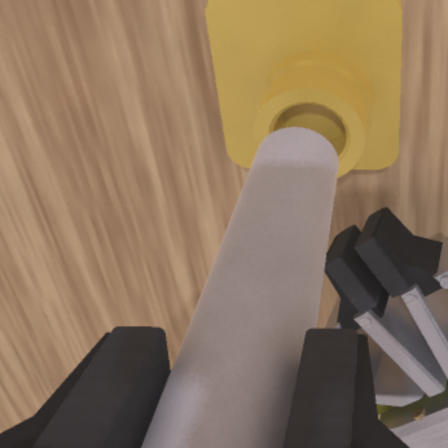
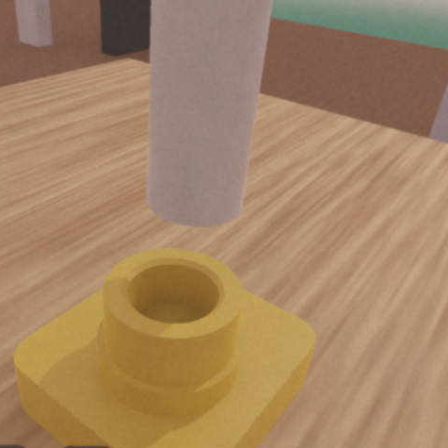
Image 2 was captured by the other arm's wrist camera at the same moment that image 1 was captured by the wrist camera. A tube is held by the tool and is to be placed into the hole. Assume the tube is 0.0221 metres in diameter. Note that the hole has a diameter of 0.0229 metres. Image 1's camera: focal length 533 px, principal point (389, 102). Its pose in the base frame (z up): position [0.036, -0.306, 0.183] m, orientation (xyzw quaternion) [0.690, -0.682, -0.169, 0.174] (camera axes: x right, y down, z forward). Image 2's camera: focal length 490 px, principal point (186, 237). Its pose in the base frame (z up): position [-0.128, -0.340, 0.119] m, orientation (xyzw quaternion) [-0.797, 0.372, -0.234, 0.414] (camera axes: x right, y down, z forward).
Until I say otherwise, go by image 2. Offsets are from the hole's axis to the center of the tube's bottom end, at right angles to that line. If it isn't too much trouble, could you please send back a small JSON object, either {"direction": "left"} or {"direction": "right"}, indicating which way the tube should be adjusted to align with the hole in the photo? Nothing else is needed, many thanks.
{"direction": "left"}

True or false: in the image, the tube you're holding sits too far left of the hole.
False

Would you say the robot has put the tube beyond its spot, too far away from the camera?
Yes

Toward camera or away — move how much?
5 mm toward the camera.

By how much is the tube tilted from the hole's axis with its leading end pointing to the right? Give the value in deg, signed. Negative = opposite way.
0.0
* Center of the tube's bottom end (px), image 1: (297, 162)
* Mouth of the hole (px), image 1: (309, 137)
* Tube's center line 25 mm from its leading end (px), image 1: (281, 225)
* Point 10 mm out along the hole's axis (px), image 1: (305, 156)
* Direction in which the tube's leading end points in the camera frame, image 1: [0.00, -0.47, 0.88]
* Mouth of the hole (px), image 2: (173, 287)
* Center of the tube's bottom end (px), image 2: (194, 201)
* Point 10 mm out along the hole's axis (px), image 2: (175, 254)
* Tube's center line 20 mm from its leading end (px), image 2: (201, 117)
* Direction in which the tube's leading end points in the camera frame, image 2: [-0.06, 0.83, 0.55]
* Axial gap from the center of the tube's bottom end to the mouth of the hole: 22 mm
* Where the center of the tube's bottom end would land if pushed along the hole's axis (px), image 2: (188, 276)
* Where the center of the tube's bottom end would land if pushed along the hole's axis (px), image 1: (308, 121)
